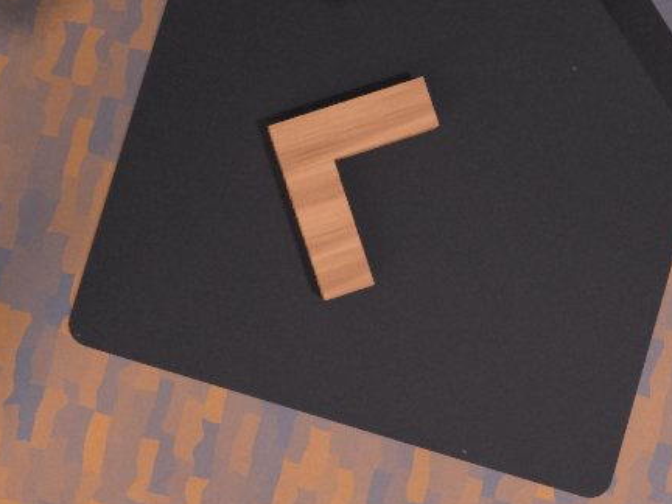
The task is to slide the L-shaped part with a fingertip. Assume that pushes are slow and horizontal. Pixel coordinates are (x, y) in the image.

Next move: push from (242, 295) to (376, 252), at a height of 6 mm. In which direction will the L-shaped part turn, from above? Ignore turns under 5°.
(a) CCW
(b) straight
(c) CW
a

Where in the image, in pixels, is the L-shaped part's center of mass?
(341, 173)

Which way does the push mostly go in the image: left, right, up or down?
right
